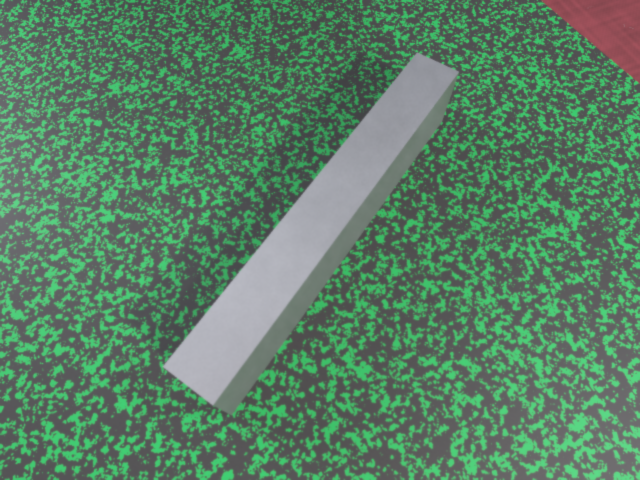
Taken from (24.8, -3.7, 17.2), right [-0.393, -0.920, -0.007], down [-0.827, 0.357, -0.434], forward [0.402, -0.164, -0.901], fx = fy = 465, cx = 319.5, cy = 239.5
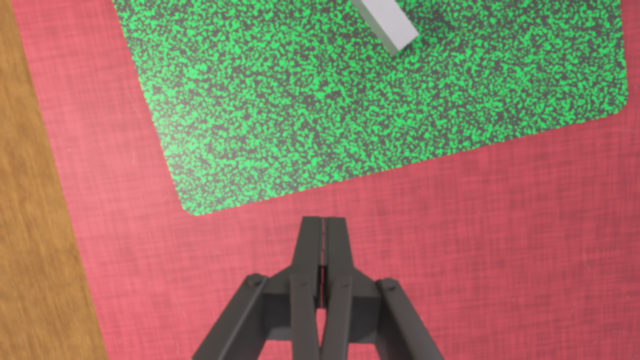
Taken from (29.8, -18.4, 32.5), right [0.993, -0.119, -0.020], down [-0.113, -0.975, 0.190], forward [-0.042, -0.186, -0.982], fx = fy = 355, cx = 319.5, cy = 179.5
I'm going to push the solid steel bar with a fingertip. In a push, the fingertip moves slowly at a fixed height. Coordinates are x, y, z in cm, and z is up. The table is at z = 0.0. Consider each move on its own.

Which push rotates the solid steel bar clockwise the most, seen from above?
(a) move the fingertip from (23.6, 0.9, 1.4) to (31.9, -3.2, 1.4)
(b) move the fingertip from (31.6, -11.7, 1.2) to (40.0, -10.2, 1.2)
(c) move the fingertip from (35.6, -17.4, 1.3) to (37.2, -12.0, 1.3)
(a)
